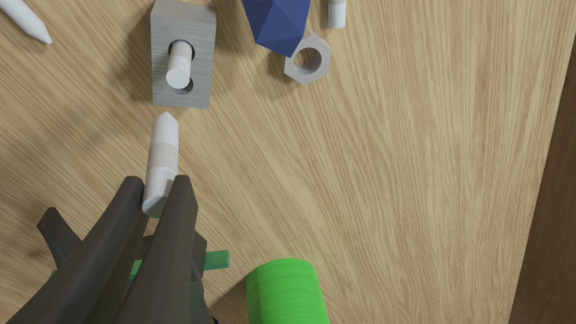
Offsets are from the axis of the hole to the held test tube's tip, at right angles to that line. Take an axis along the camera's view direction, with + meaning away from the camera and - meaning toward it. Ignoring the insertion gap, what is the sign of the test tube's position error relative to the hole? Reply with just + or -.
-

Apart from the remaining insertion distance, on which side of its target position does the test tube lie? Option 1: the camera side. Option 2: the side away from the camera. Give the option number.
1

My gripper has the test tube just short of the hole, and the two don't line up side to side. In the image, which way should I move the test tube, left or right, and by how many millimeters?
Right, 4.2 mm

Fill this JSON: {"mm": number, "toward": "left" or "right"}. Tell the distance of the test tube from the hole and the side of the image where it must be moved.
{"mm": 4.2, "toward": "right"}

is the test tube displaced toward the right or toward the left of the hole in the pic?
toward the left

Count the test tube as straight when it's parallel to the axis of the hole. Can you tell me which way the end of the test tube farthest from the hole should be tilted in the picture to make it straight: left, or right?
Left

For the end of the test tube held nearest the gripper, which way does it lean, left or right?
right

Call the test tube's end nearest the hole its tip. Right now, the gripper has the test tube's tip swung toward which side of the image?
Left
